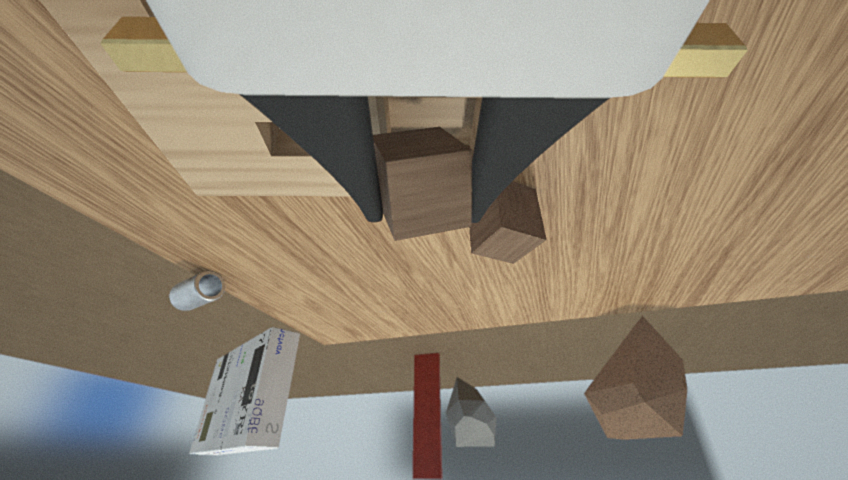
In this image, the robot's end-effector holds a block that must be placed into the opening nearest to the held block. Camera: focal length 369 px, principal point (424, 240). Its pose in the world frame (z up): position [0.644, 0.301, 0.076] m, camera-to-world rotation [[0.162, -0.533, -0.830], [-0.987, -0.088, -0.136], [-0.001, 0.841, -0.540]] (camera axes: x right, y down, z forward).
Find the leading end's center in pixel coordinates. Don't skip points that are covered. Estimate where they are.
(408, 165)
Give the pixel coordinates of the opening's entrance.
(432, 140)
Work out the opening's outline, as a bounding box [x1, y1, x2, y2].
[383, 101, 483, 171]
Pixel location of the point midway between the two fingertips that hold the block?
(423, 215)
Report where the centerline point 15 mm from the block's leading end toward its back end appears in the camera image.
(420, 181)
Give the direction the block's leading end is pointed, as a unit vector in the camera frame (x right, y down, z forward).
[-0.27, -0.48, 0.84]
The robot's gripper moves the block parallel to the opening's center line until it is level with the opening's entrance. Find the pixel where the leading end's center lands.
(408, 147)
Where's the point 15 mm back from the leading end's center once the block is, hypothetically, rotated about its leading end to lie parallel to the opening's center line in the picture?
(406, 202)
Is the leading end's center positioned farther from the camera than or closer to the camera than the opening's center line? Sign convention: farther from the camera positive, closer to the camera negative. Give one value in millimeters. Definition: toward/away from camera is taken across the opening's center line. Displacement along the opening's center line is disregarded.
3
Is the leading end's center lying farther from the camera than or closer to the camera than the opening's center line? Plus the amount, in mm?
3 mm farther
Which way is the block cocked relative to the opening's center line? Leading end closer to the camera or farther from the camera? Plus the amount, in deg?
28 degrees farther
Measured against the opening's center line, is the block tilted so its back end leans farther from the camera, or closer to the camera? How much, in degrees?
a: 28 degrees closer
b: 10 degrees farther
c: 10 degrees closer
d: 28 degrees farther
a
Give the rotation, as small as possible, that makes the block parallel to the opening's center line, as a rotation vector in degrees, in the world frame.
[-12, -29, 0]
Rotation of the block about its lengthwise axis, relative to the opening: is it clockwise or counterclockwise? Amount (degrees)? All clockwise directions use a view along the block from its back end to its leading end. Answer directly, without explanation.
0 degrees
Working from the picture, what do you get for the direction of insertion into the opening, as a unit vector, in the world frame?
[0.00, 0.00, -1.00]
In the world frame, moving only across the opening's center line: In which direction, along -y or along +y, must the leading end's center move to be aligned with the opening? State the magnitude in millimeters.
7 mm -y
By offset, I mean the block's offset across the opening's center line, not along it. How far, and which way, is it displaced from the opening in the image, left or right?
8 mm left
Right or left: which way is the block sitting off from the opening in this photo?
left
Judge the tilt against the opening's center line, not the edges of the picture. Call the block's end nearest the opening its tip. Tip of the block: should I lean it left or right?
Right.
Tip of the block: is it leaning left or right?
Left.
